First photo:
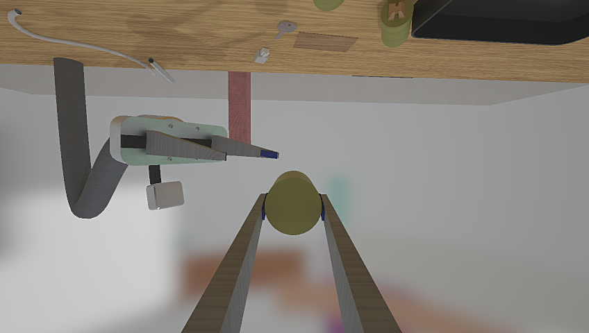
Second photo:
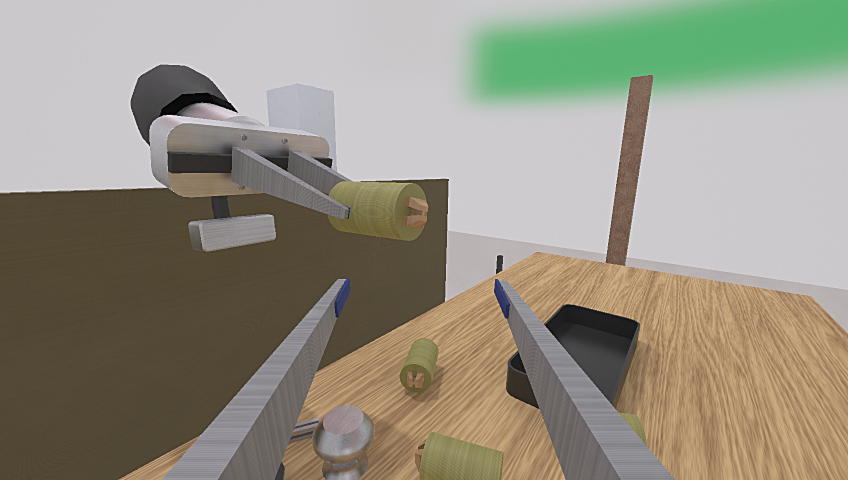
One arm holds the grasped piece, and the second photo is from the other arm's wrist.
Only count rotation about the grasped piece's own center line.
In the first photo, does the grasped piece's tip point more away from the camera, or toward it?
away
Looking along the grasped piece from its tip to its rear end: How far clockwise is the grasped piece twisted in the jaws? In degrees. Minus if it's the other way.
12
